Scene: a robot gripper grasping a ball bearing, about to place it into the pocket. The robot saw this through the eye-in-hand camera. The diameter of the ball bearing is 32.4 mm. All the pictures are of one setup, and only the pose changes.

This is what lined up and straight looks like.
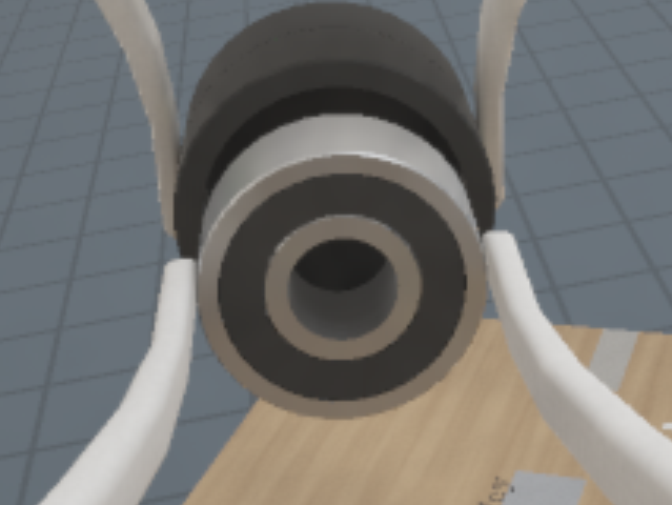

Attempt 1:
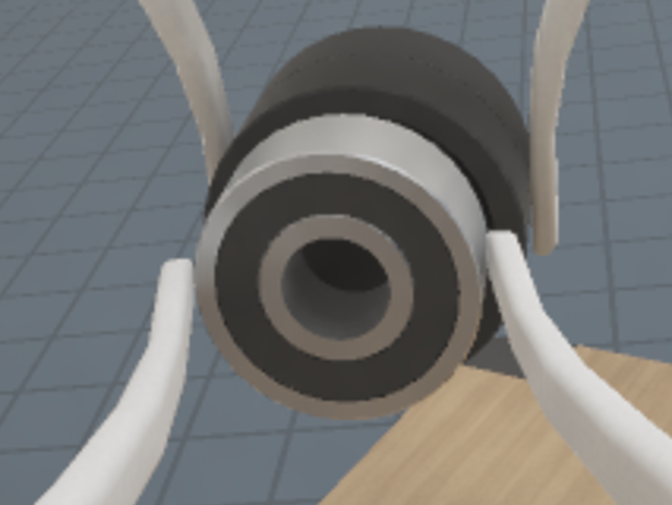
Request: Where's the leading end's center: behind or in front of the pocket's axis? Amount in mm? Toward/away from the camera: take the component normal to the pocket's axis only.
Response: 2.4 mm in front
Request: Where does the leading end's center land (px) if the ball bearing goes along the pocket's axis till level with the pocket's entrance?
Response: [359, 221]

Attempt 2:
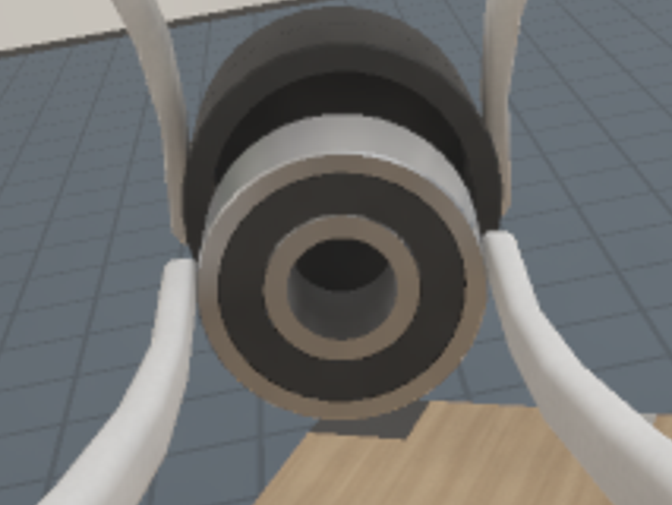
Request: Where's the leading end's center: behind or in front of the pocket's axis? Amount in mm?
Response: 2.0 mm behind
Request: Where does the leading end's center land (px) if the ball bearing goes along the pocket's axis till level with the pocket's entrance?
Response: [338, 217]

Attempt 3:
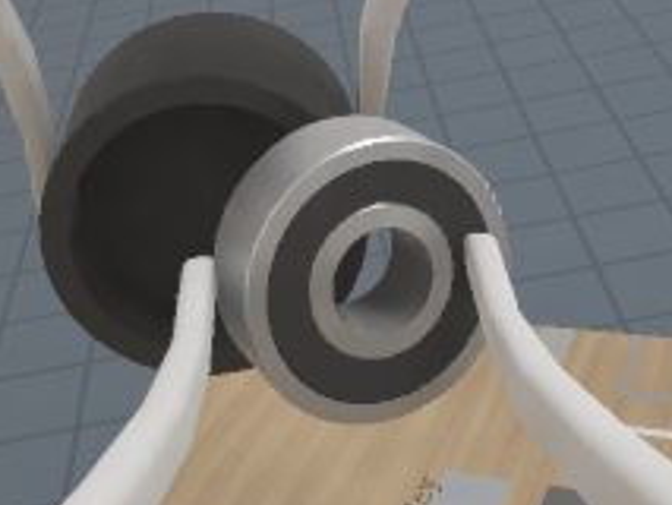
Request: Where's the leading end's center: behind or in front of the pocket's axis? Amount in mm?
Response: 0.6 mm in front
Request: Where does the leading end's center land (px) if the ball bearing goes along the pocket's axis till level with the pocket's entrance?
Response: [341, 223]

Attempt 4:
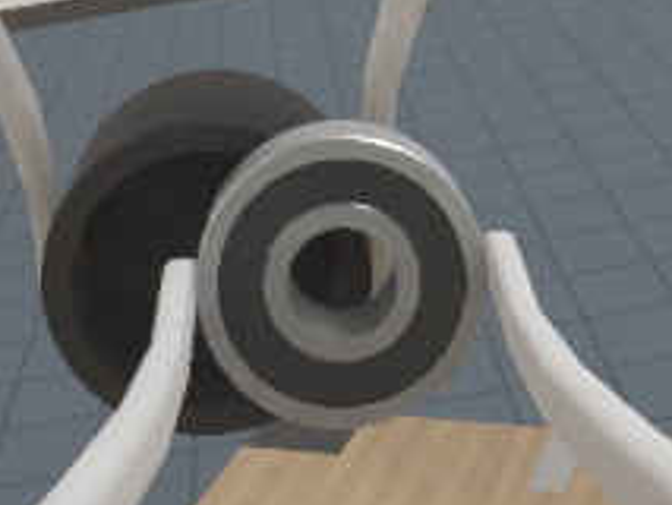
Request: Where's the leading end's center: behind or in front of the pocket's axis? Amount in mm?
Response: 5.4 mm in front
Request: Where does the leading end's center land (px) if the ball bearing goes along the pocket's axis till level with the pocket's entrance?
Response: [338, 240]

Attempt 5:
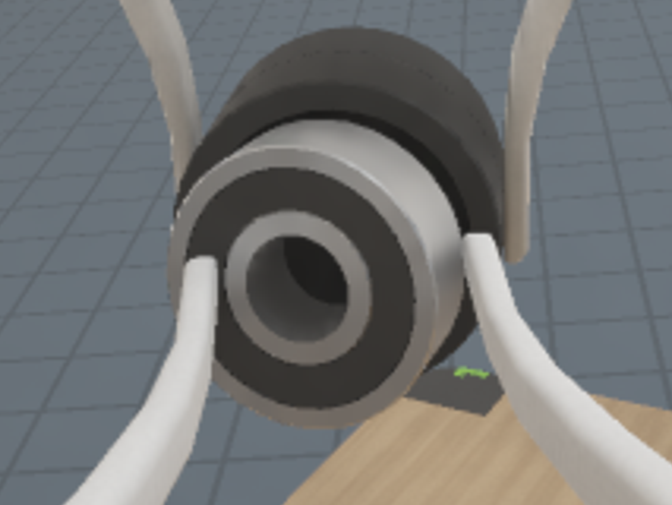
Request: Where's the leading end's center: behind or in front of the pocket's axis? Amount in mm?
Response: 0.1 mm in front
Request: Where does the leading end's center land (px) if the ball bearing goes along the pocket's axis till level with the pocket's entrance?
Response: [336, 240]

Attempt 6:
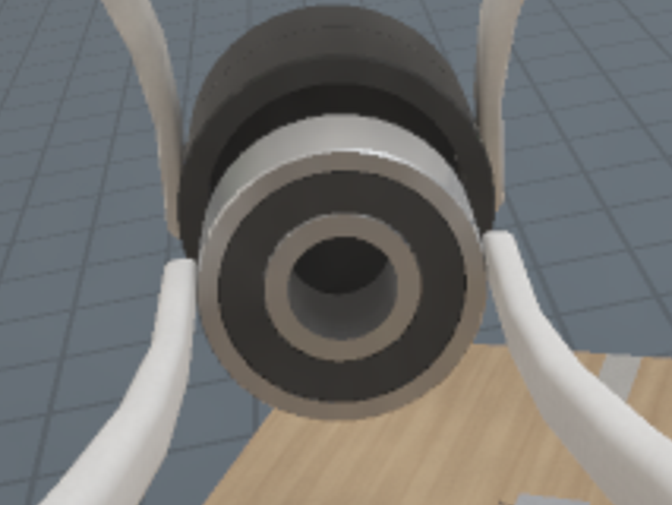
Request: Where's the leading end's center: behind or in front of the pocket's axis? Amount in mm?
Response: 0.1 mm behind
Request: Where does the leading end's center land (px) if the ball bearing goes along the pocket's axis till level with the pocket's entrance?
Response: [335, 209]

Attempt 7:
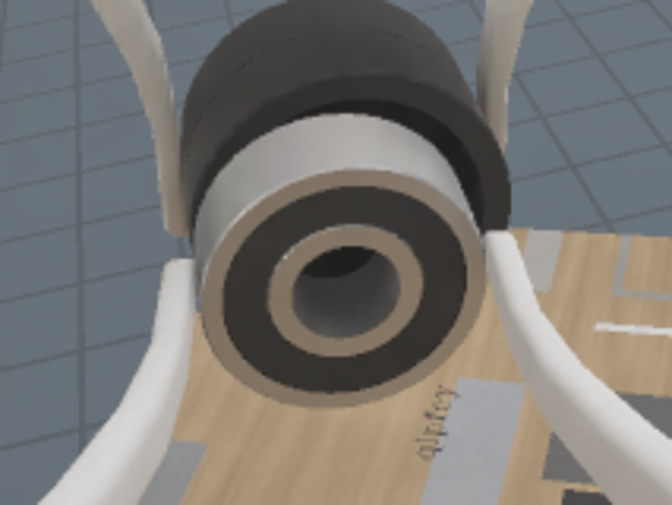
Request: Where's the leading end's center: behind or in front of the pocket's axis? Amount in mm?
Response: 2.9 mm in front
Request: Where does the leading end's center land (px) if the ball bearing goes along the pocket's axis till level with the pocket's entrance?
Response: [324, 207]
